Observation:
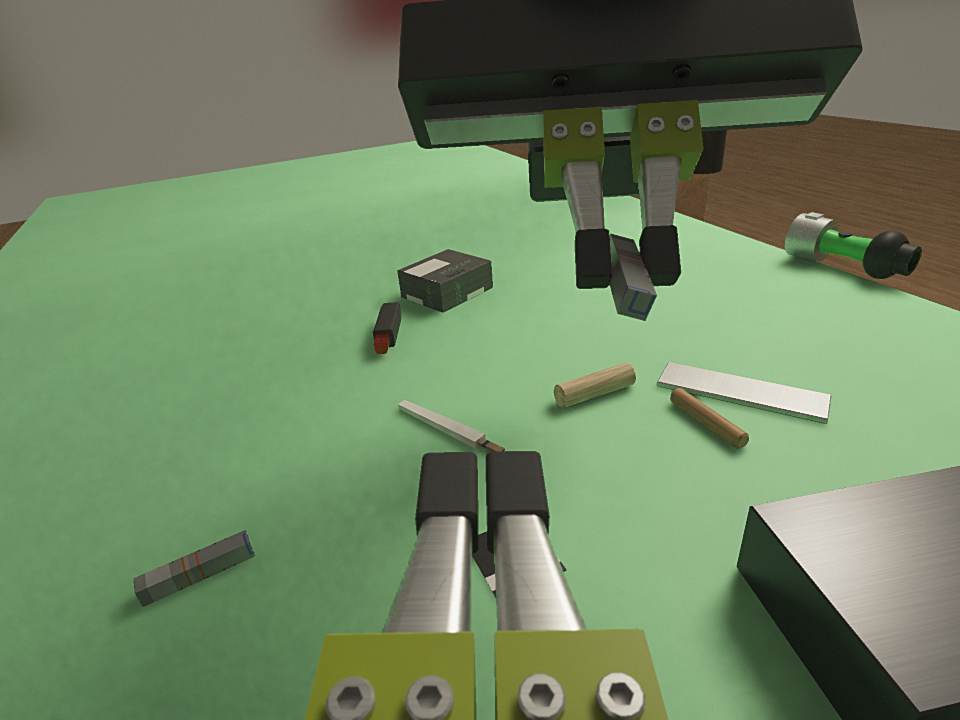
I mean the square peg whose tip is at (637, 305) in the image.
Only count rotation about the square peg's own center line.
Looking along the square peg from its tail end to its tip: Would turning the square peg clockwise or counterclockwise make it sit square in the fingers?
Clockwise
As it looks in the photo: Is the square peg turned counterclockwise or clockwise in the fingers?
Clockwise
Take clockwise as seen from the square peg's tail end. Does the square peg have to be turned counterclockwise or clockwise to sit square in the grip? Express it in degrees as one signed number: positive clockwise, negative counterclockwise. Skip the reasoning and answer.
18
